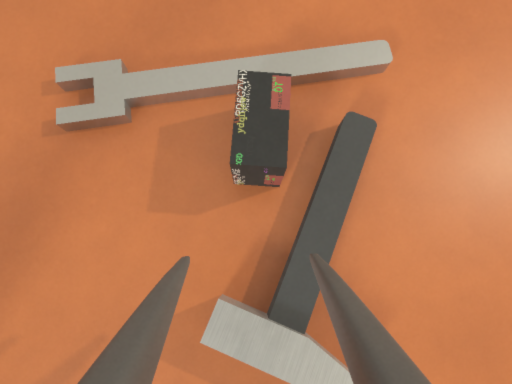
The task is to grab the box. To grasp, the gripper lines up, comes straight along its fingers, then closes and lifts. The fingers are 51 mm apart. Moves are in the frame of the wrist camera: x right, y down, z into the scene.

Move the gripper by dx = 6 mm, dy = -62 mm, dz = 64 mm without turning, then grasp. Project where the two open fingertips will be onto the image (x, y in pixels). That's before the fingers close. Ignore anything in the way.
(221, 139) and (300, 138)

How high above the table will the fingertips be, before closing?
45 mm

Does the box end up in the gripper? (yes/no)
yes

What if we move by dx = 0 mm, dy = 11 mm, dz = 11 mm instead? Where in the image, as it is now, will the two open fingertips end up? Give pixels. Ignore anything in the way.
(195, 278) and (305, 275)

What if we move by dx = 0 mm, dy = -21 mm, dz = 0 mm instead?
(190, 209) and (309, 207)

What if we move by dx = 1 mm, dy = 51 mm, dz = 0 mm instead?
(191, 379) and (311, 375)

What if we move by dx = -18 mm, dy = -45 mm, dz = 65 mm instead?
(183, 166) and (263, 165)

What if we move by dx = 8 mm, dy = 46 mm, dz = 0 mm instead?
(208, 368) and (327, 365)

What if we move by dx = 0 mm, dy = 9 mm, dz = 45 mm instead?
(207, 258) and (295, 256)

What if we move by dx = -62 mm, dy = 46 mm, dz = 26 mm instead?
(78, 339) and (178, 336)
